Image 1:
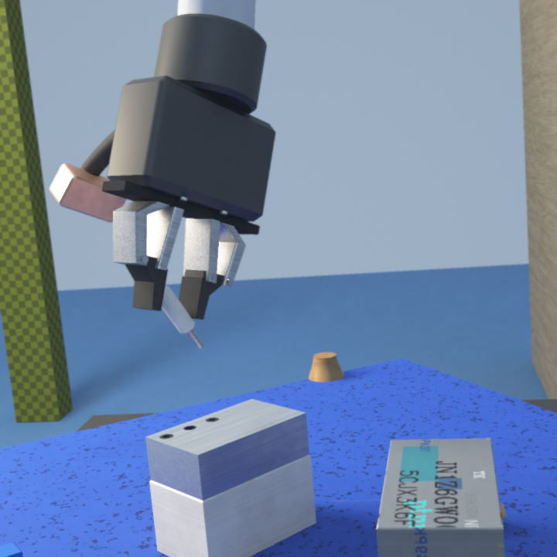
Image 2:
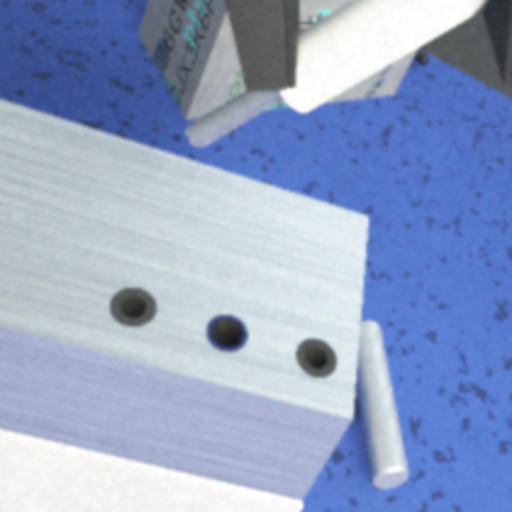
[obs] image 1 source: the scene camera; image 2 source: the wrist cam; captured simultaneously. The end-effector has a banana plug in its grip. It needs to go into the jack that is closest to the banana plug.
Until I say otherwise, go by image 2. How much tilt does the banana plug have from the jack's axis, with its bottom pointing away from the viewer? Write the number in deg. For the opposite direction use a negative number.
-4.8
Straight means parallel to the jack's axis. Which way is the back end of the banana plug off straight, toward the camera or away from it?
Away from the camera, by 4.8°.
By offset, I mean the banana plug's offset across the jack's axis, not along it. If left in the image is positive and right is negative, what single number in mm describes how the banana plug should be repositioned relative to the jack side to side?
-1.1 mm
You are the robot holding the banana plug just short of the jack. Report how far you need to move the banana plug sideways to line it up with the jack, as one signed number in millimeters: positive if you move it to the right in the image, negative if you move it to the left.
+1.1 mm
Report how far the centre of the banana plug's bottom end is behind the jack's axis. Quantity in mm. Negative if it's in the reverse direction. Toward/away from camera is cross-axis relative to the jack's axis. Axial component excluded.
-5.3
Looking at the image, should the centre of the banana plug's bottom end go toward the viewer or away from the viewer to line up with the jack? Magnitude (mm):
away, 5.3 mm
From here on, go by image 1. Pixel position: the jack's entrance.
(212, 419)
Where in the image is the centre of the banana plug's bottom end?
(201, 346)
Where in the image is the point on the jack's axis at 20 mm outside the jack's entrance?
(209, 388)
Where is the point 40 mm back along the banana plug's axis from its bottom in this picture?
(168, 301)
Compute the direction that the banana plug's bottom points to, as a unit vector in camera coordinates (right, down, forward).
[0.43, 0.71, 0.56]
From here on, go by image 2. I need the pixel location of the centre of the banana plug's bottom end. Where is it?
(193, 137)
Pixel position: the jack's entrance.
(133, 306)
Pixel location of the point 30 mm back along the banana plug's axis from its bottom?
(357, 40)
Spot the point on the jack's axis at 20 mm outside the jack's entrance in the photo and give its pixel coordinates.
(163, 230)
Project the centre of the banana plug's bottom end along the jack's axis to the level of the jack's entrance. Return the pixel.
(117, 329)
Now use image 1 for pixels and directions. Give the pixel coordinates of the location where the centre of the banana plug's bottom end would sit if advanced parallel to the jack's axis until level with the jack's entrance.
(208, 417)
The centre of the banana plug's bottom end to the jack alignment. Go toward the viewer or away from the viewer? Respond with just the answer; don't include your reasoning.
toward
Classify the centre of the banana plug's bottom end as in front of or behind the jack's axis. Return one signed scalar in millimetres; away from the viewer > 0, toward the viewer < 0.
+4.9
